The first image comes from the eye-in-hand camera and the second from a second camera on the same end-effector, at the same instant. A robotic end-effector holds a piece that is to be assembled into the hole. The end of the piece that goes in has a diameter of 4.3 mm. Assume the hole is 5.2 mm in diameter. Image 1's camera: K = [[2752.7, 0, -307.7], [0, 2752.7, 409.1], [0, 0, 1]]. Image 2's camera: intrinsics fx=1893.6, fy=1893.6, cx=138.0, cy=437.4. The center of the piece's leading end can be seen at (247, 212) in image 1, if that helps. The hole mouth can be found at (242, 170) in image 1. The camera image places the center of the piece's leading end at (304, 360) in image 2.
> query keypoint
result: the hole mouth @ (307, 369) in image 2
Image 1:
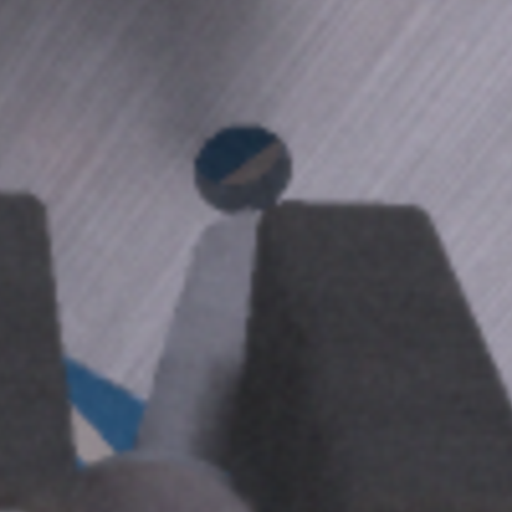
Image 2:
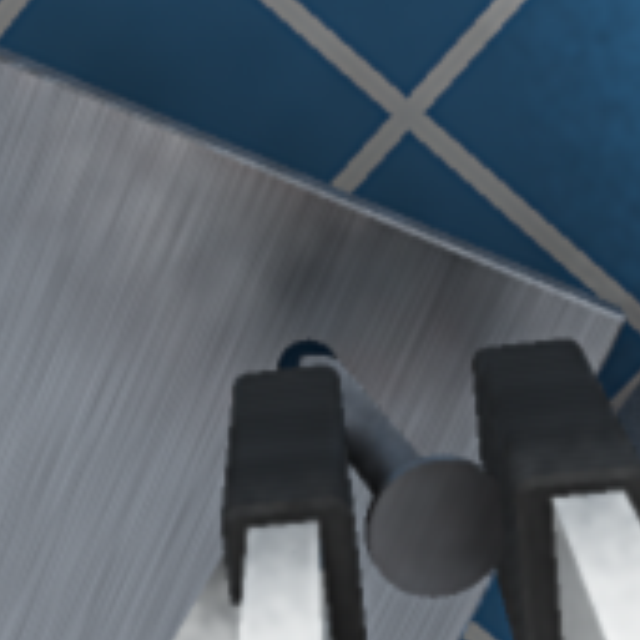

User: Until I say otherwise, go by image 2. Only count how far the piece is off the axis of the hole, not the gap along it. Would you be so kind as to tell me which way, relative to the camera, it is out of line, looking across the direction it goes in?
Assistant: Toward the camera
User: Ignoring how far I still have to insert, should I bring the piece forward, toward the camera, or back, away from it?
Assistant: I should bring it back.
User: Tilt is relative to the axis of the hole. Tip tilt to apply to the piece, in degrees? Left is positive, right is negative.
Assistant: -12°
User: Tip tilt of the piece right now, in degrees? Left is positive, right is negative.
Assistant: +12°
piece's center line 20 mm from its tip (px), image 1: (206, 365)
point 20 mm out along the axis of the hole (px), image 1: (290, 330)
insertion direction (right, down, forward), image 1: [0.07, -0.45, 0.89]
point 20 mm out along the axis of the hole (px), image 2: (310, 445)
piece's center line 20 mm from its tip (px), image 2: (363, 433)
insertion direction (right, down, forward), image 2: [0.07, -0.32, 0.94]
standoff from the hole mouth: 2 mm
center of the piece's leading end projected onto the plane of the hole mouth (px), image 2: (304, 352)
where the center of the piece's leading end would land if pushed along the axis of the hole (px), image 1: (242, 196)
